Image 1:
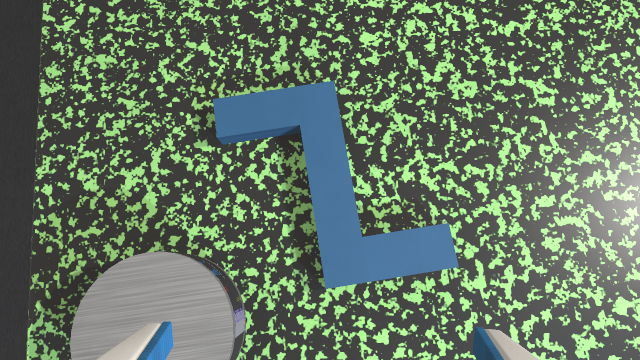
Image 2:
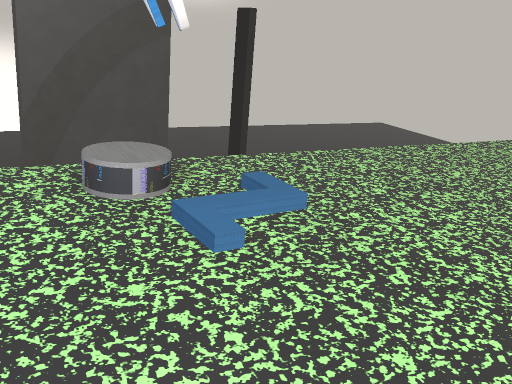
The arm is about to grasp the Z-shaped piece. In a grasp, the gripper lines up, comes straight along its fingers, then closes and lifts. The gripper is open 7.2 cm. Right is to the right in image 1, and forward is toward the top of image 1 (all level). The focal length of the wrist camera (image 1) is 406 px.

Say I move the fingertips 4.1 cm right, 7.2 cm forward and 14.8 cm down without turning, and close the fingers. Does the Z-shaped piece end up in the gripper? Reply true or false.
false

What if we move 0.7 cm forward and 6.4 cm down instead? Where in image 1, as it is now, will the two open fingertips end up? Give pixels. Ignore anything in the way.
(232, 288) and (413, 291)

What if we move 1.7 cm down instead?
(194, 323) and (451, 328)

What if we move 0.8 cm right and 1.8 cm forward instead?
(210, 257) and (500, 262)

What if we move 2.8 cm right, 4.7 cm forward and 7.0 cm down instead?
(304, 191) and (470, 194)

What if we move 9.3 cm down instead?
(245, 300) and (400, 303)

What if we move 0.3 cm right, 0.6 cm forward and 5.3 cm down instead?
(233, 292) and (428, 295)

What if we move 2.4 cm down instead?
(202, 319) and (443, 323)
